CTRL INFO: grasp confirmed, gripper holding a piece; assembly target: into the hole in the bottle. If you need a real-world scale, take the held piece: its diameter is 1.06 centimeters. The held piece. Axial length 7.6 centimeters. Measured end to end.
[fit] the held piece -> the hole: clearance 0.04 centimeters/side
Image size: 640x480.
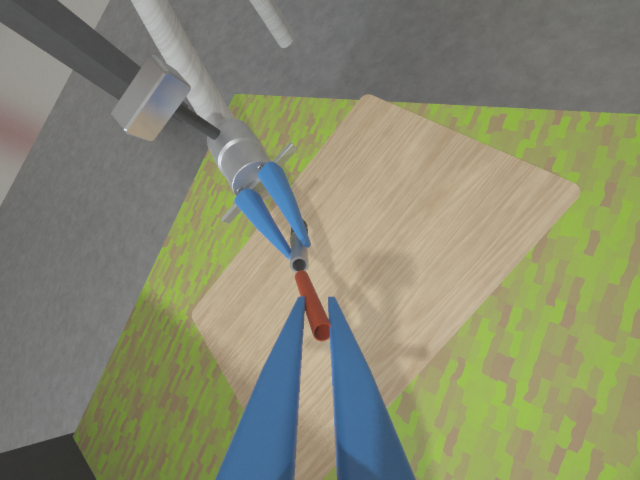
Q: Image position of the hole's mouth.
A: (299, 265)

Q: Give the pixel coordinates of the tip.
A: (301, 276)

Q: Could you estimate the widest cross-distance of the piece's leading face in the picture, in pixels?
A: 14 px

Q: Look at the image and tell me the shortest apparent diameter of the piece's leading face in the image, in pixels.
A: 13 px

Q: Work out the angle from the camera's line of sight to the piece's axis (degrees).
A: 23°

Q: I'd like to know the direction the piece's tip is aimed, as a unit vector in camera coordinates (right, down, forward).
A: [-0.21, -0.25, 0.95]

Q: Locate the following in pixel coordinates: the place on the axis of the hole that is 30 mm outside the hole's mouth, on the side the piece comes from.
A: (299, 284)

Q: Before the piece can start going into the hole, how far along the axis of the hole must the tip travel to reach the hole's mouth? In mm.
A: 12.6 mm

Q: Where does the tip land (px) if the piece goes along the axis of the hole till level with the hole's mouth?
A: (301, 269)

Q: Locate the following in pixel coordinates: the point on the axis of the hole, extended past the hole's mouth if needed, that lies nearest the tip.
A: (299, 272)

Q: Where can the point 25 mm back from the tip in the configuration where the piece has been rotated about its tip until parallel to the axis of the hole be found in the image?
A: (301, 294)

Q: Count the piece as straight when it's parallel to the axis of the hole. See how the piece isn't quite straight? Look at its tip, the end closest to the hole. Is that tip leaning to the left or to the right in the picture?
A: Left

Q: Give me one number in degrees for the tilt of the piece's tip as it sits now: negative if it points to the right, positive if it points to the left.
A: +8°

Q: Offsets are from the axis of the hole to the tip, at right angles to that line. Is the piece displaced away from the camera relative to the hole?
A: Yes

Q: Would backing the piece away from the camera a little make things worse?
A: Yes

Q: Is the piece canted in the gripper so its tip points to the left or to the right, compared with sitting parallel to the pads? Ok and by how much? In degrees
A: Left, 11°

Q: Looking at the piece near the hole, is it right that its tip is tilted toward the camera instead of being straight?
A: No

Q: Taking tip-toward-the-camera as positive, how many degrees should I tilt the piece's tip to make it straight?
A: 7 degrees

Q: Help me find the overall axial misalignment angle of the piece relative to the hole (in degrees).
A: 11°
